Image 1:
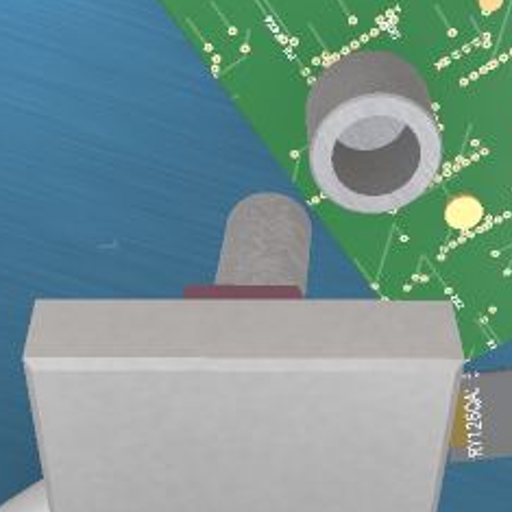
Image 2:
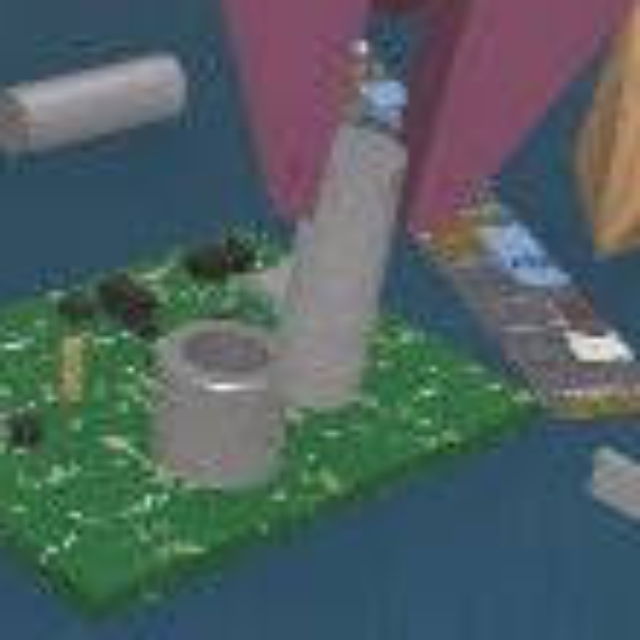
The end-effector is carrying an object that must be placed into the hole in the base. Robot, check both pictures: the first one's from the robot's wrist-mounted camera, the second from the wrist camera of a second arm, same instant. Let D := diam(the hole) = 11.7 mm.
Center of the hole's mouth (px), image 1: (376, 156)
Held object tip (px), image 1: (269, 229)
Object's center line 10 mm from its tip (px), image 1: (262, 271)
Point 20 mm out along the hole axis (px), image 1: (390, 232)
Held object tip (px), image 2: (312, 382)
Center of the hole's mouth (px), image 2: (226, 352)
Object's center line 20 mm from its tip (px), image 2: (340, 247)
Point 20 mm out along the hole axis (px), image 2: (241, 215)
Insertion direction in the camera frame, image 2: [-0.09, 0.93, 0.35]
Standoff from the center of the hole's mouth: 4.1 mm
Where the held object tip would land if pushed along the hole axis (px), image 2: (309, 410)
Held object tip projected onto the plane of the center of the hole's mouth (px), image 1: (268, 214)
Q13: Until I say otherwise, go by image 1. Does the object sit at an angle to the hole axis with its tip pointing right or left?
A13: Right
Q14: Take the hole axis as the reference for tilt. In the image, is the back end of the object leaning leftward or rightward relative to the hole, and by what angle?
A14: Leftward, 5°
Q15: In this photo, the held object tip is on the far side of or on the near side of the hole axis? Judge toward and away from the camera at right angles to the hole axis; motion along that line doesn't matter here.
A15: Far side
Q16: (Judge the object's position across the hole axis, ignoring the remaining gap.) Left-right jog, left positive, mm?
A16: -15.0 mm
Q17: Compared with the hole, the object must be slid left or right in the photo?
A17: Right
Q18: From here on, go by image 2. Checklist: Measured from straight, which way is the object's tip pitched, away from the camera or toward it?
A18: The tip is pitched 4° away from the camera.
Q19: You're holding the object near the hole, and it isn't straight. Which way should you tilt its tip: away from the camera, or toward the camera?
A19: toward
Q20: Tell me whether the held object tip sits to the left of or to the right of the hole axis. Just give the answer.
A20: Right
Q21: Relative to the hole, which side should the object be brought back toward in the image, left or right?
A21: Left
